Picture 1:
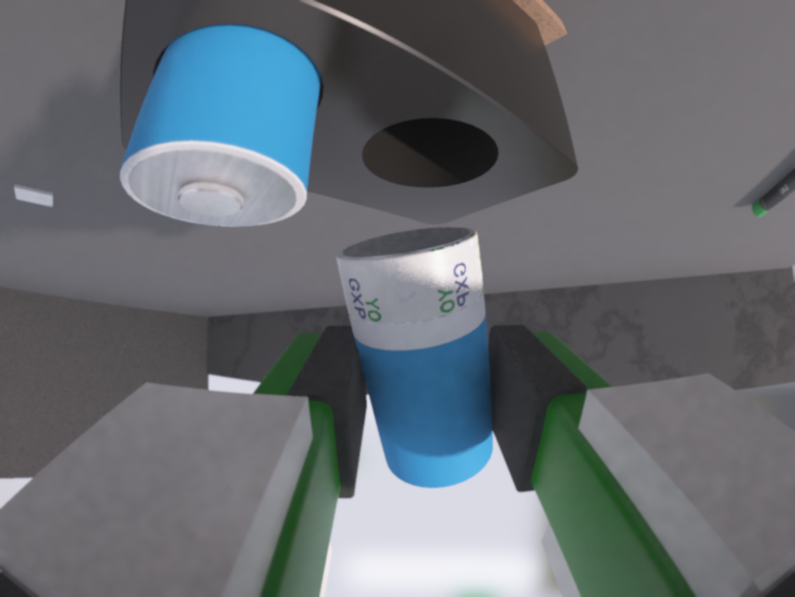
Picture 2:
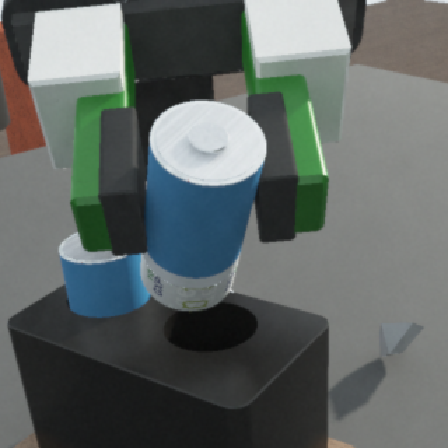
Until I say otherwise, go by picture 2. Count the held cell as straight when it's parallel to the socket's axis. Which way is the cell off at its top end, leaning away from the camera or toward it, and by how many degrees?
Toward the camera, 27.4°
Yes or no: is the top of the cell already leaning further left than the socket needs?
no
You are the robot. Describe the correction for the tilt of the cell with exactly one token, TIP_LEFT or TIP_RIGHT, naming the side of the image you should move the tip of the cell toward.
TIP_RIGHT
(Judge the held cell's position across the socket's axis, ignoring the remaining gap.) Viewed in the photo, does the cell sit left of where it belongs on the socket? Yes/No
Yes
